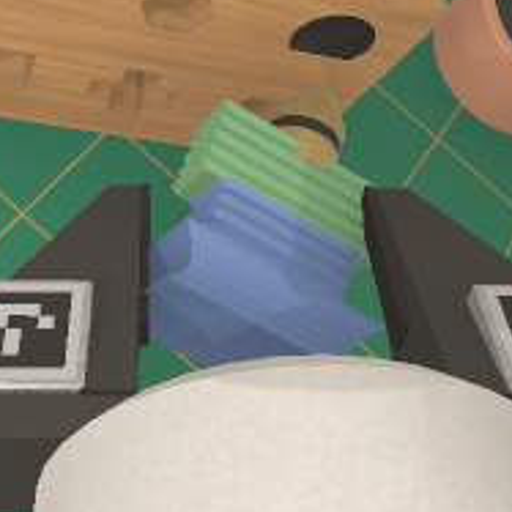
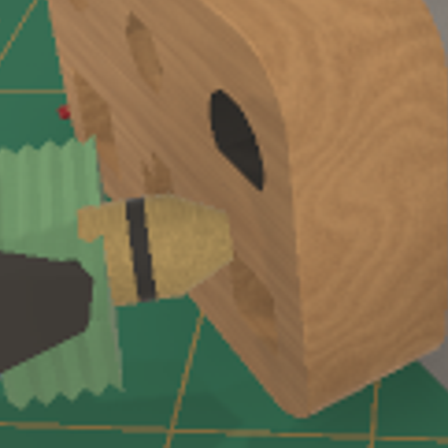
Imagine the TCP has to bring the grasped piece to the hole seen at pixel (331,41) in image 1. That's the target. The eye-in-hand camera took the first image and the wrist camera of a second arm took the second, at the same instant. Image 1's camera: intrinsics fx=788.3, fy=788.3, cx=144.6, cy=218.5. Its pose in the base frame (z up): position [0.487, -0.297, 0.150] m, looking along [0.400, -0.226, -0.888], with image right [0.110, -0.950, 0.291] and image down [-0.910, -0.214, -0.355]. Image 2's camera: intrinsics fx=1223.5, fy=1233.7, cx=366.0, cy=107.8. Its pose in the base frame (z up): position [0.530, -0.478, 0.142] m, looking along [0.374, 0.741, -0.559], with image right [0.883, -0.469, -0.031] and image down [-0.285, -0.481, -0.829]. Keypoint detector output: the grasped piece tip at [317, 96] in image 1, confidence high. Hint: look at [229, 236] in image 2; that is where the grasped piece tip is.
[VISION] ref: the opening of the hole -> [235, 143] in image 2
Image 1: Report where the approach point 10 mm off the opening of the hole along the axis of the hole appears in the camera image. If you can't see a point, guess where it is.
[336, 90]

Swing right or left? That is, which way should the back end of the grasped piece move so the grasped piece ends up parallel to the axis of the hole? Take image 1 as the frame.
Right

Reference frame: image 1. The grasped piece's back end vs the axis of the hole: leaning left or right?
Left

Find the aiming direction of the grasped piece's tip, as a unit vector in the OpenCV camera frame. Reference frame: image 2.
[0.97, -0.14, 0.18]

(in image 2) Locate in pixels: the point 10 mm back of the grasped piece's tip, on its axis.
[154, 248]

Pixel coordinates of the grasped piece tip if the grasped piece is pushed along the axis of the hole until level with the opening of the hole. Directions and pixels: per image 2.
[255, 224]

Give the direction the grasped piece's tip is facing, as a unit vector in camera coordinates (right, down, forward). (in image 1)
[0.35, -0.82, 0.46]

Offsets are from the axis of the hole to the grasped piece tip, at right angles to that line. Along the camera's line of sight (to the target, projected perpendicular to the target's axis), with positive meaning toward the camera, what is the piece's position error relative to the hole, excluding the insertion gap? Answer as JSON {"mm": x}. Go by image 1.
{"mm": -11.6}

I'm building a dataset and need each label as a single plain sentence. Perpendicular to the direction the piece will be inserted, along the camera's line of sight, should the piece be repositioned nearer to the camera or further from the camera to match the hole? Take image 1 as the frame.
It should be repositioned nearer to the camera.

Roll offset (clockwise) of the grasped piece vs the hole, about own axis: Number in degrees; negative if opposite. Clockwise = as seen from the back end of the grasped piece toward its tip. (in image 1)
5

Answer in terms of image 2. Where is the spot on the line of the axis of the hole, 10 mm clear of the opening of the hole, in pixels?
[167, 170]

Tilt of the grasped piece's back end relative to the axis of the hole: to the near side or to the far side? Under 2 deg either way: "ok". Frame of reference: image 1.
Near side

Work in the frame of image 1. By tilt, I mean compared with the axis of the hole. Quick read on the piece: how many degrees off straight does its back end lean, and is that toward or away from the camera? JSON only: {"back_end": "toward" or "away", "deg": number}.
{"back_end": "toward", "deg": 12}

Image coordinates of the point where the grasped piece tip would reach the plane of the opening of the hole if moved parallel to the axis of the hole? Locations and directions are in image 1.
[315, 78]

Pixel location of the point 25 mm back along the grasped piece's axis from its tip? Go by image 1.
[281, 205]
